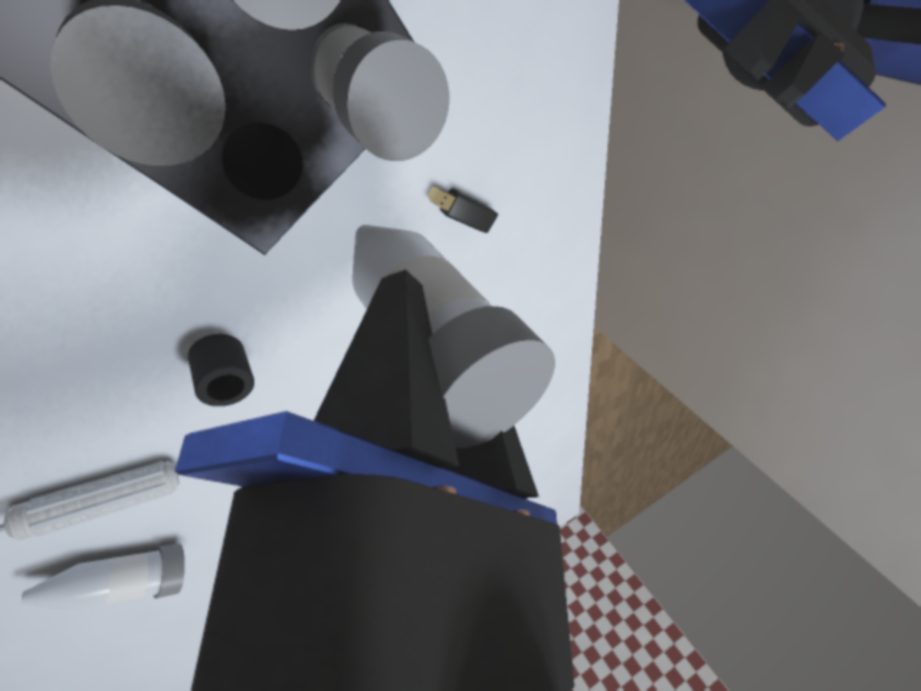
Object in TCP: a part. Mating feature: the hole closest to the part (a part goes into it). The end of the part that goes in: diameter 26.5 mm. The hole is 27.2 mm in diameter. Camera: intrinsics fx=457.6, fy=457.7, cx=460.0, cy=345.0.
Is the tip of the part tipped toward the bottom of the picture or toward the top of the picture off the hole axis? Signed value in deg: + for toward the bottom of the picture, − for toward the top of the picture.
-1

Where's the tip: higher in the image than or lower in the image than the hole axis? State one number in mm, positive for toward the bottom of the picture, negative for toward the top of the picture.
10

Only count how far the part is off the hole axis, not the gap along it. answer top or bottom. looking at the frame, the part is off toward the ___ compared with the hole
bottom

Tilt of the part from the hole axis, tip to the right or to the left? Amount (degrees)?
1° left
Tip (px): (364, 233)
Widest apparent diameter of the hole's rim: 83 px
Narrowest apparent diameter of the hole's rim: 75 px
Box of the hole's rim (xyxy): [221, 122, 302, 199]
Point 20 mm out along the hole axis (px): (278, 185)
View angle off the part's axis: 35°
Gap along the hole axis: 46 mm
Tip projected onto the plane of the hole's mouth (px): (321, 179)
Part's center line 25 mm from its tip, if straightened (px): (396, 273)
